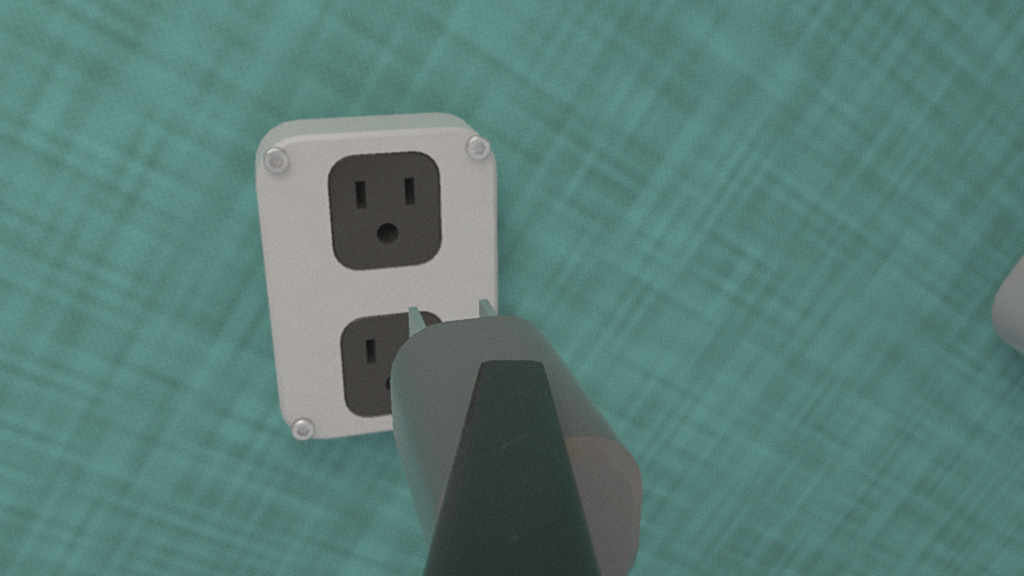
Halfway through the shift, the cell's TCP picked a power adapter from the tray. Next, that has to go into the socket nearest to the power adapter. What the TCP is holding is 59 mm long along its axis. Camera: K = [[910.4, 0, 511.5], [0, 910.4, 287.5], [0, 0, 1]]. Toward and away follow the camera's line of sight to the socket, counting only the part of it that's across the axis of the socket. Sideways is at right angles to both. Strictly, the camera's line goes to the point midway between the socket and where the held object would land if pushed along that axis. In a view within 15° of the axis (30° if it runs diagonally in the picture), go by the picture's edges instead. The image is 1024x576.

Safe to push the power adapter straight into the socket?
Yes. It's lined up and straight, so push it straight in.
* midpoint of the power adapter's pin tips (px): (448, 344)
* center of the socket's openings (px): (386, 212)
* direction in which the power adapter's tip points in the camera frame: [-0.26, -0.36, 0.89]
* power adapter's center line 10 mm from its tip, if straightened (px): (460, 368)
